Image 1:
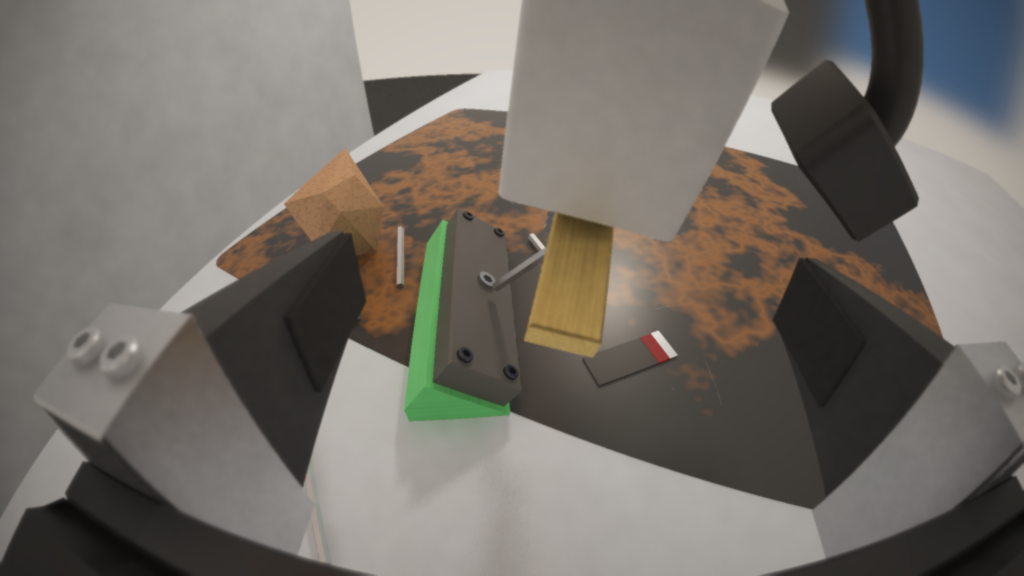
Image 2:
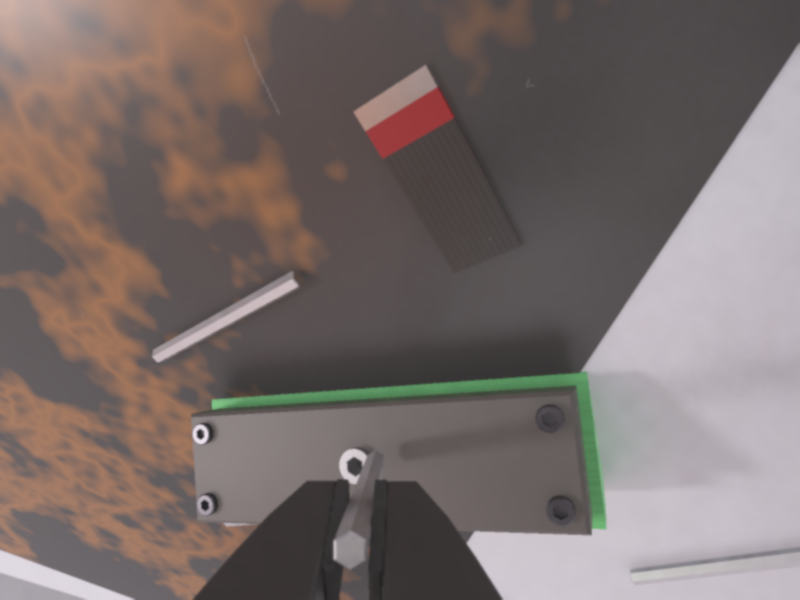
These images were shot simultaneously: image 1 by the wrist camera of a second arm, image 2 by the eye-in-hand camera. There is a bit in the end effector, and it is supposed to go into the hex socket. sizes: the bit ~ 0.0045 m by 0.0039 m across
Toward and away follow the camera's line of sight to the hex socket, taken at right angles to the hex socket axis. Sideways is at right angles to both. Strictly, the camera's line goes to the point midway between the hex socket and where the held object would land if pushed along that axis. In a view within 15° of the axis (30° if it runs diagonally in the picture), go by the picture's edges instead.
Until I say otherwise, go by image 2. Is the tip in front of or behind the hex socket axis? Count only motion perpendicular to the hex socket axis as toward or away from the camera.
In front

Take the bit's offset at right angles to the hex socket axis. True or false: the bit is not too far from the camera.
True

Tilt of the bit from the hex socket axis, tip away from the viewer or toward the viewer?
Away

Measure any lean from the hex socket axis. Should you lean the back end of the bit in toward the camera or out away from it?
away
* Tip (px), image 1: (495, 286)
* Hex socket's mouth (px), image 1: (487, 278)
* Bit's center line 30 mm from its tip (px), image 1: (540, 256)
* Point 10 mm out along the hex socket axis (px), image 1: (500, 262)
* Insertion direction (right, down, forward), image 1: [-0.57, 0.65, 0.50]
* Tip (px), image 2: (375, 460)
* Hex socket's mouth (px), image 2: (354, 466)
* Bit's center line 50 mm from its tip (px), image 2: (356, 528)
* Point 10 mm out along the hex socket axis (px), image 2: (334, 477)
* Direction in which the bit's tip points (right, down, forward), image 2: [0.00, 0.10, 0.99]
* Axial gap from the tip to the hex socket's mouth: 3 mm
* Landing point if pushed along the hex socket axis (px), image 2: (380, 457)
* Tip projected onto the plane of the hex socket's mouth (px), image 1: (492, 290)

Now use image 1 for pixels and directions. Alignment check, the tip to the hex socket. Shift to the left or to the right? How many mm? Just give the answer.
Left, 5 mm
